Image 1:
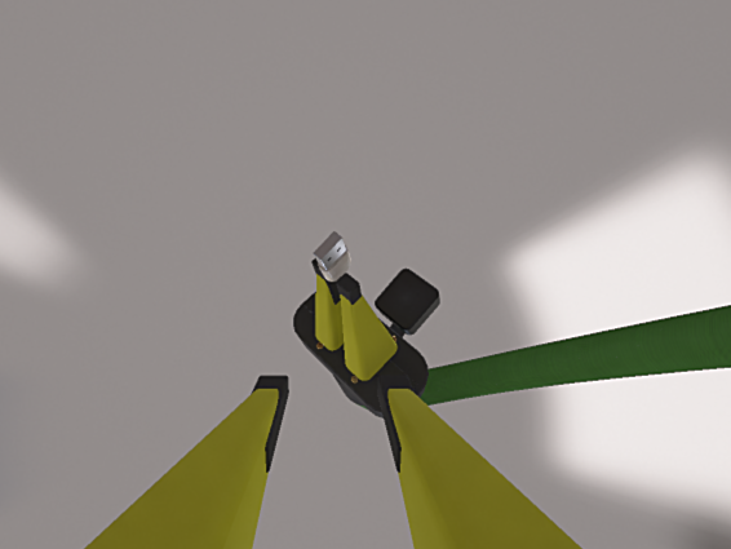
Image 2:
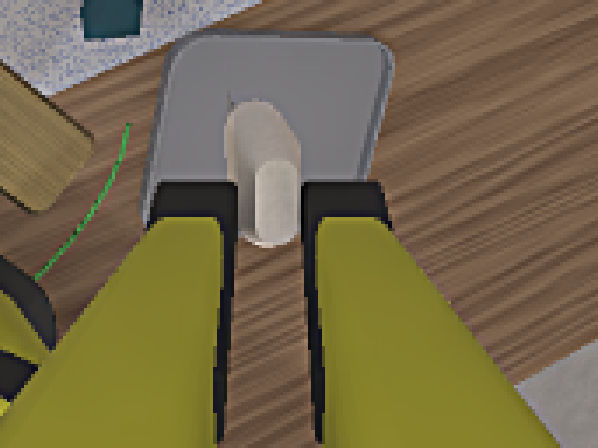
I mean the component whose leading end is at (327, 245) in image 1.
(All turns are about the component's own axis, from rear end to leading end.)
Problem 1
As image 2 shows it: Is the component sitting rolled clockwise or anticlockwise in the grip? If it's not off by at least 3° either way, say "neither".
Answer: neither

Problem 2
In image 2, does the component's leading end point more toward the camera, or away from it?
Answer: Away

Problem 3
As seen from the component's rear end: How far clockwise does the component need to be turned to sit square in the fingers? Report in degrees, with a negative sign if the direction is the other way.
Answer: 1
